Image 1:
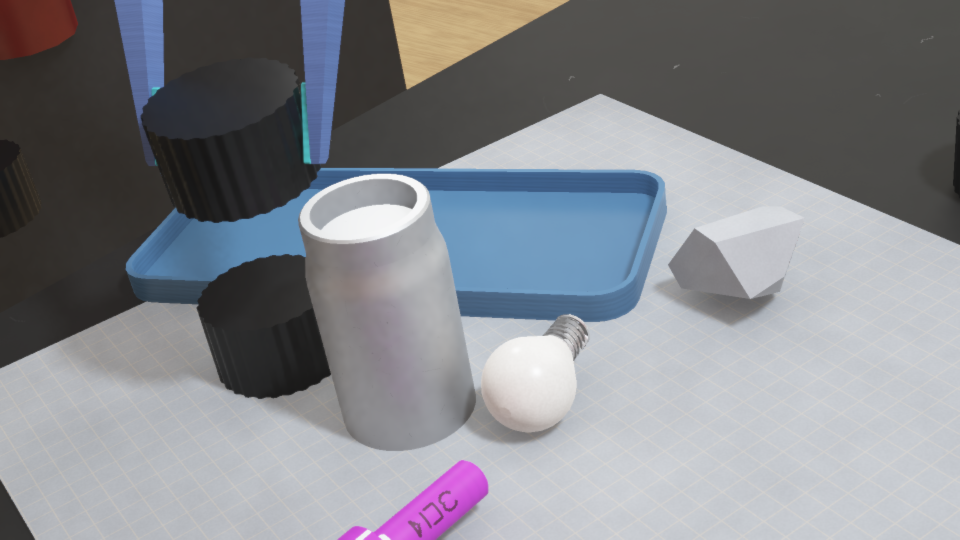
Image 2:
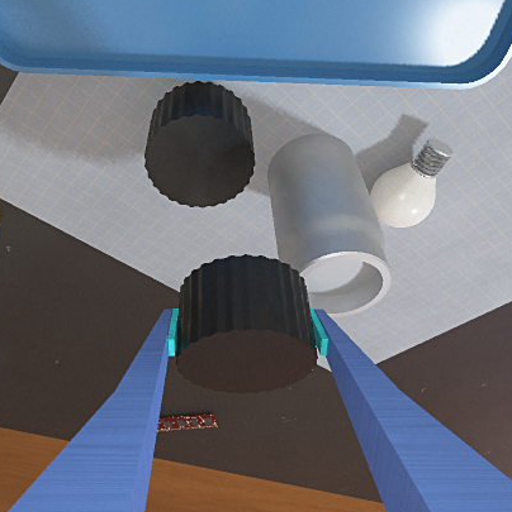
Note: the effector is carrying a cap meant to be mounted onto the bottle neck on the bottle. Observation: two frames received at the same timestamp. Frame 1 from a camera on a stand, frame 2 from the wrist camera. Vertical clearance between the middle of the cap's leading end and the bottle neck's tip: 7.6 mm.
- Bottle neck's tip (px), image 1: [363, 205]
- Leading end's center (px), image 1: [246, 178]
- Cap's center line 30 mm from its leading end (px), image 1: [219, 97]
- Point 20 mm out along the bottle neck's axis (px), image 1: [350, 149]
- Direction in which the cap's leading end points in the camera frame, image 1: [0.17, 0.79, 0.59]
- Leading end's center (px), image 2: [242, 294]
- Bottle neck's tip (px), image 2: [340, 288]
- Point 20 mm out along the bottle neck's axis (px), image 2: [349, 328]
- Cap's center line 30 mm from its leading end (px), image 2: [246, 364]
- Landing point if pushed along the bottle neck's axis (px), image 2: [241, 280]
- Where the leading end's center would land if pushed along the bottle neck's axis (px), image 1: [251, 198]

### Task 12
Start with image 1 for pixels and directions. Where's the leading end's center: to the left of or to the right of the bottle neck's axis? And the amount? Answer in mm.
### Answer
Left, 34.0 mm

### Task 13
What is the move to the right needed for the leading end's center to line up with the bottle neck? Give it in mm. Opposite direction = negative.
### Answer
34.0

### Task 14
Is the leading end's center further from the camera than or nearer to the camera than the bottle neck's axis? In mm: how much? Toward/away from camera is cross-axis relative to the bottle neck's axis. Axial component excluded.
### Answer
Further, 23.8 mm

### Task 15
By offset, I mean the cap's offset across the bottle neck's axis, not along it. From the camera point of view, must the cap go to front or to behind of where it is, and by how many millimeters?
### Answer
To front, 23.8 mm

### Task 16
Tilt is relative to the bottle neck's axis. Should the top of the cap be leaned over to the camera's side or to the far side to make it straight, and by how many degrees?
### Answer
To the far side, 4 degrees.
